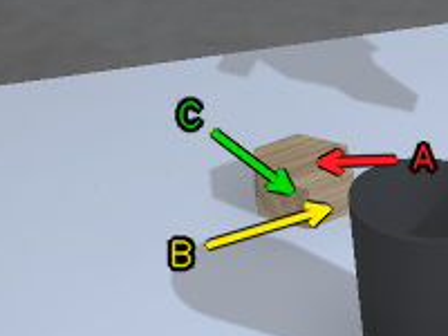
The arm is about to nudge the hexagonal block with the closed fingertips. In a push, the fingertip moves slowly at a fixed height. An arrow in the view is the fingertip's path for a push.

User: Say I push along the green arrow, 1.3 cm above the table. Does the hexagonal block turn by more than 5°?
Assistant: Yes
